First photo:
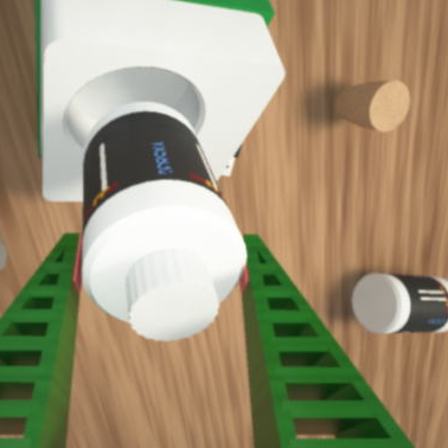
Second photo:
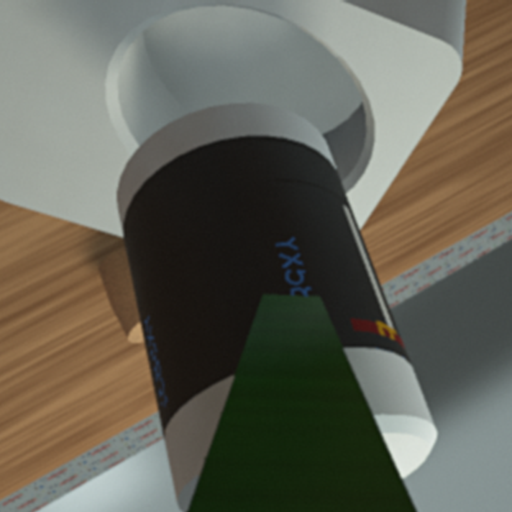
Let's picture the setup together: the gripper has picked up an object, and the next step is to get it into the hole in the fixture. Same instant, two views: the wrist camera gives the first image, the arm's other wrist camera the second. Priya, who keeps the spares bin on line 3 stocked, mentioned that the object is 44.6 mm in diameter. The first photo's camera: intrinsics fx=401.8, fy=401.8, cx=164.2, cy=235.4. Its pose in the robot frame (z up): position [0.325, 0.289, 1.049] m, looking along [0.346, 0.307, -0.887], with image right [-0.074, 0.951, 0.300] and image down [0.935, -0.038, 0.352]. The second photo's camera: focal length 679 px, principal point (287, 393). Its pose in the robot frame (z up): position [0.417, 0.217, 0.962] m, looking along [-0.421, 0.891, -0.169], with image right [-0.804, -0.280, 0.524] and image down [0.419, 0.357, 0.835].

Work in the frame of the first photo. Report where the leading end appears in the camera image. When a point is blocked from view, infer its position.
(141, 155)

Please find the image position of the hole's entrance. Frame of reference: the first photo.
(135, 124)

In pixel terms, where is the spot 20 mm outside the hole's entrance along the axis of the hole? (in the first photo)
(142, 164)

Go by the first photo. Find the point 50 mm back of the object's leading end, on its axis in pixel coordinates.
(158, 238)

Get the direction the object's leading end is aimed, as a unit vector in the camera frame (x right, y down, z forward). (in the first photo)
[-0.15, -0.64, 0.75]

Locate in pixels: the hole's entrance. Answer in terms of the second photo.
(240, 130)

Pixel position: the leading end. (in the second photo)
(225, 185)

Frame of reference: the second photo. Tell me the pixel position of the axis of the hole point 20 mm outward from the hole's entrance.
(222, 202)

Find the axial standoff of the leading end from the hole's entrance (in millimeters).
15.3 mm

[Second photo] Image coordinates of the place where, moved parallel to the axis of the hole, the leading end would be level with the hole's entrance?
(238, 130)

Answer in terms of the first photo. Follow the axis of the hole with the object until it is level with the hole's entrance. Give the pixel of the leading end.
(136, 125)

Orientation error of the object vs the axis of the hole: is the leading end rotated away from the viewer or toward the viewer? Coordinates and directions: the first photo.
Away

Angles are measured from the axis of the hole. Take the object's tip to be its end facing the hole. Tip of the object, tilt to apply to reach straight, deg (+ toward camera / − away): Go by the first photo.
23°
